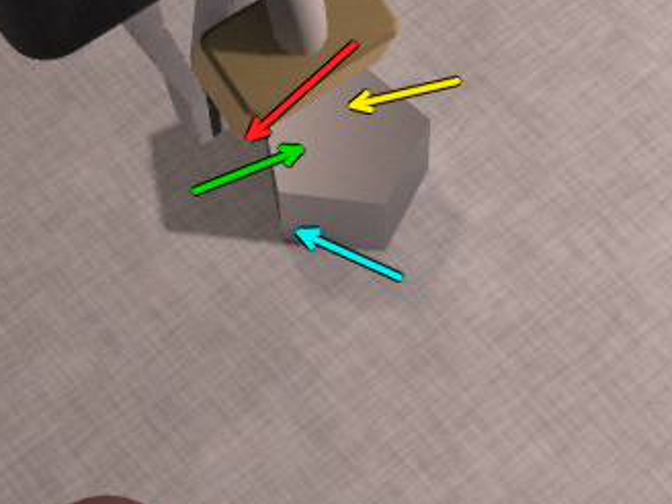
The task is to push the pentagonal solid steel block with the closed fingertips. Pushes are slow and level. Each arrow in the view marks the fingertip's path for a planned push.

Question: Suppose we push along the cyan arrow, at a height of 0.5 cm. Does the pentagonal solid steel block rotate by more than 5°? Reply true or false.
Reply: true
